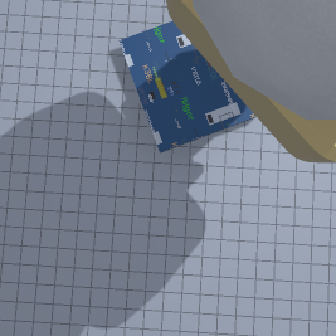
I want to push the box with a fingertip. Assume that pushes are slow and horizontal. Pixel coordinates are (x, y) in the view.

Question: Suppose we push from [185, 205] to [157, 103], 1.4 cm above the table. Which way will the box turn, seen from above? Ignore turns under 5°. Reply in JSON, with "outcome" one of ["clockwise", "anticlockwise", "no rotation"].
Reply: {"outcome": "clockwise"}
